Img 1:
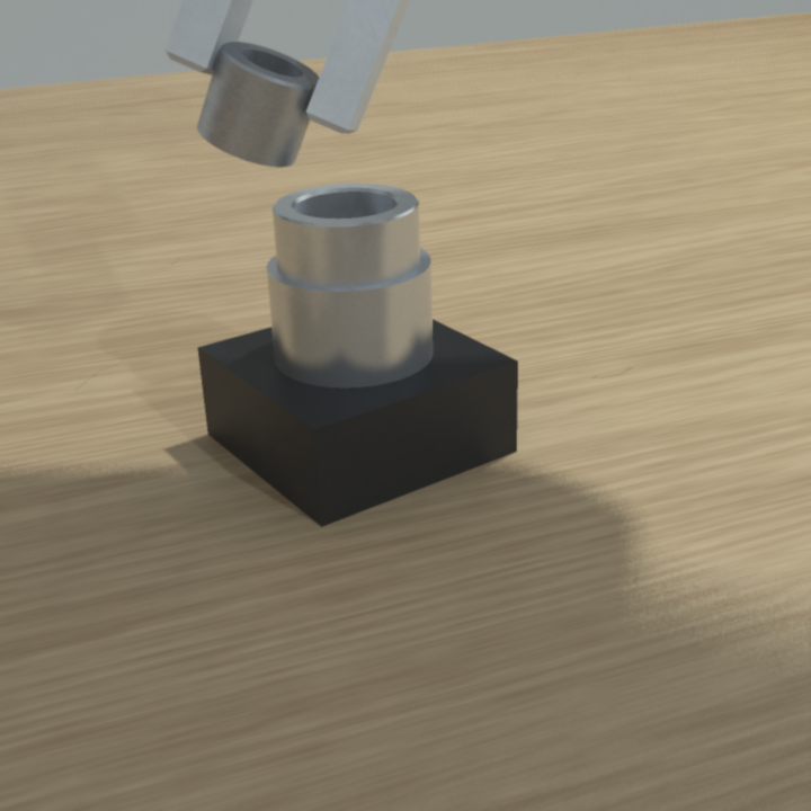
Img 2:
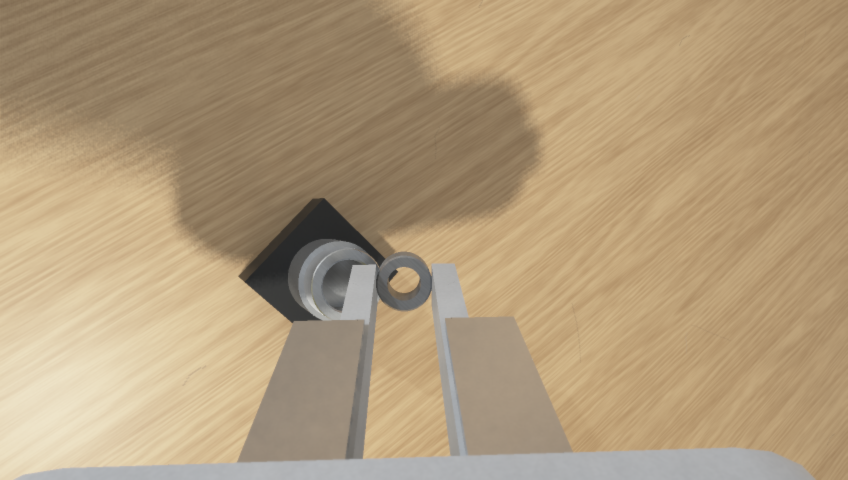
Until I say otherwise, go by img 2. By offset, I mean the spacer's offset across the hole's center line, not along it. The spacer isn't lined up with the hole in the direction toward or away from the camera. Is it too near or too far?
Too far

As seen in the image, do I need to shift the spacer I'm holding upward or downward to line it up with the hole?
downward

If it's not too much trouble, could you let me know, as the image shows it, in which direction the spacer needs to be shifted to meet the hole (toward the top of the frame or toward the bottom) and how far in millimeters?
Toward the bottom of the frame, 9.2 mm

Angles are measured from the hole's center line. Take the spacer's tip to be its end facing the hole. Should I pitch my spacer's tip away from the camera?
No.

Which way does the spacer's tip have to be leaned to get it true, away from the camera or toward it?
Toward

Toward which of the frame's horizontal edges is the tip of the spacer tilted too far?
Toward the top edge

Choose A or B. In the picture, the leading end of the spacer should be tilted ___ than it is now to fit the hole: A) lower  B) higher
A

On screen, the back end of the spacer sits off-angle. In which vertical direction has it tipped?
Down
